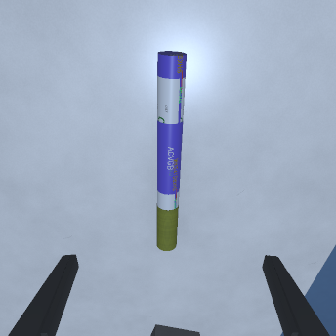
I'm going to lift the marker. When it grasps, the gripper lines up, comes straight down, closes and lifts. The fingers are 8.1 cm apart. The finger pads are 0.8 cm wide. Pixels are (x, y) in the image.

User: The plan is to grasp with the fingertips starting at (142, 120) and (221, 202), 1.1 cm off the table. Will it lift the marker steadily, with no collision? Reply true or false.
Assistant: false
